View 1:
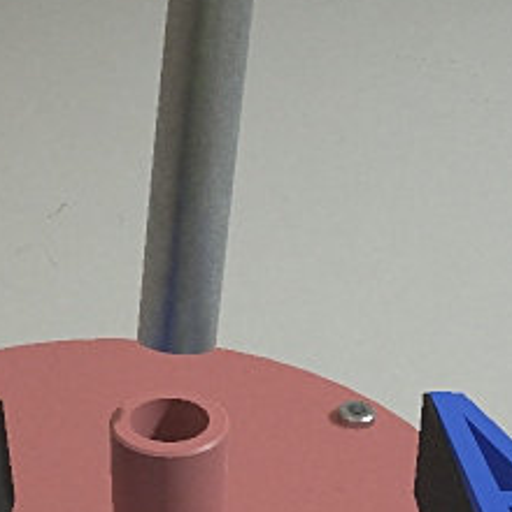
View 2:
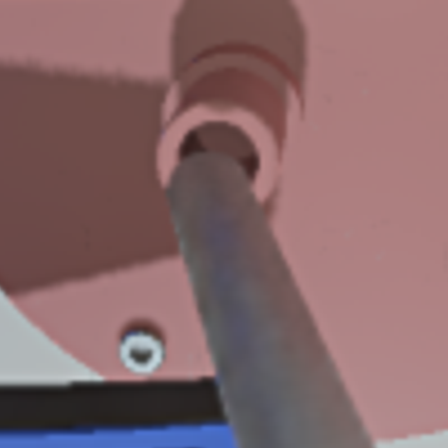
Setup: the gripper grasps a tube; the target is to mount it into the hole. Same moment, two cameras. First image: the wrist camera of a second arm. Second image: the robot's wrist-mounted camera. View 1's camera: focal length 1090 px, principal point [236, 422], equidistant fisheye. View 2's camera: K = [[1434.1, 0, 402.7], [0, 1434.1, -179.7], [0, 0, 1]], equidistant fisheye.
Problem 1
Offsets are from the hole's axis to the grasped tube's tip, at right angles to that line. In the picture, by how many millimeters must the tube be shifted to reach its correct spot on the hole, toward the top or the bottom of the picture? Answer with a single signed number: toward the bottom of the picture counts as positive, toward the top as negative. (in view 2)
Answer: -0.8 mm
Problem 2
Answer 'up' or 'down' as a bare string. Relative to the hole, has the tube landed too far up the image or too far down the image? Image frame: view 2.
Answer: down
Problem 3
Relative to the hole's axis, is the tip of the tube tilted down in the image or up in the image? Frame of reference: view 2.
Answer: up
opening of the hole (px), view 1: [169, 419]
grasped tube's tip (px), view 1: [176, 341]
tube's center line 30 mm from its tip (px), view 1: [202, 84]
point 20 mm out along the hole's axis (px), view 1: [170, 271]
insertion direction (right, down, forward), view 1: [-0.04, 0.83, 0.56]
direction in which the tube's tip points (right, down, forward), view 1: [-0.11, 0.92, 0.38]
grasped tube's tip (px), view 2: [208, 190]
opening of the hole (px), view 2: [217, 161]
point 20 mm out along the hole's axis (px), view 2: [201, 204]
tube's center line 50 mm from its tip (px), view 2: [280, 388]
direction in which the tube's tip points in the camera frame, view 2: [-0.24, -0.06, 0.97]
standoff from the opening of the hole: 11.1 mm
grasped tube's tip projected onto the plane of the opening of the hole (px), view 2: [216, 167]
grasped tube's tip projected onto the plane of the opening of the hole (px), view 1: [175, 420]
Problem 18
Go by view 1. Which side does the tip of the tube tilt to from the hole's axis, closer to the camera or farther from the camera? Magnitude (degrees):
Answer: closer, 11°
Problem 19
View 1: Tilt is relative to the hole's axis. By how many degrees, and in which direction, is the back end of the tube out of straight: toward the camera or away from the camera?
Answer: 11°, away from the camera
